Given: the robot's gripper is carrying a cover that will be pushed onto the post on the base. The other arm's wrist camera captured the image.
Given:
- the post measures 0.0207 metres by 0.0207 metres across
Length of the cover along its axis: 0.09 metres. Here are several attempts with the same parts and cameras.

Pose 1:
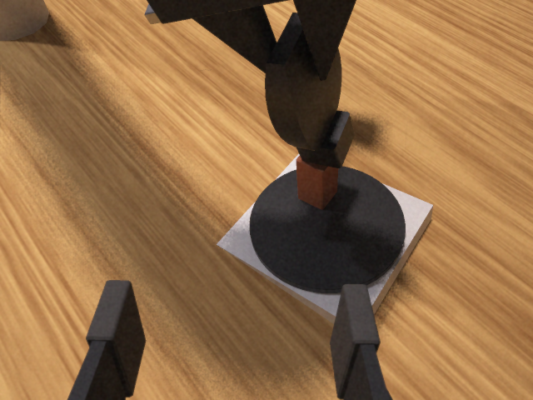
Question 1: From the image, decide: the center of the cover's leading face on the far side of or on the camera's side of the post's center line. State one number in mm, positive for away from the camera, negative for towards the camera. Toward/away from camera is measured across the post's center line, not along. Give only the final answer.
3.0

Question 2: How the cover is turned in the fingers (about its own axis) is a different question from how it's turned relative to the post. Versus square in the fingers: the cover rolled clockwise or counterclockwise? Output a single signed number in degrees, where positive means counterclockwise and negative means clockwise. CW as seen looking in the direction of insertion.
-16

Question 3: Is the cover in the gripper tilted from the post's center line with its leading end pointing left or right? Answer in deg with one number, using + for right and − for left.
12

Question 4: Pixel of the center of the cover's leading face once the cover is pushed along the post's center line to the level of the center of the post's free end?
(328, 152)

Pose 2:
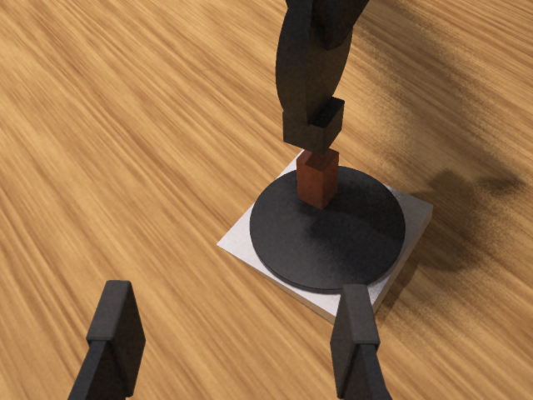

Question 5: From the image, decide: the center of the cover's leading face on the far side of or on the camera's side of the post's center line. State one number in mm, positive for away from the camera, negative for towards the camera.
-1.6

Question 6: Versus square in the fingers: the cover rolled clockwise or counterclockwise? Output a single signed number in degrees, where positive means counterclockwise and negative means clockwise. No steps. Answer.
24

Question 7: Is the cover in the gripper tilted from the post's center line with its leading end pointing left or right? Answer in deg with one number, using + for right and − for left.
-2

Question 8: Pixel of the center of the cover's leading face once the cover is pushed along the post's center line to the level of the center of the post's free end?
(312, 158)
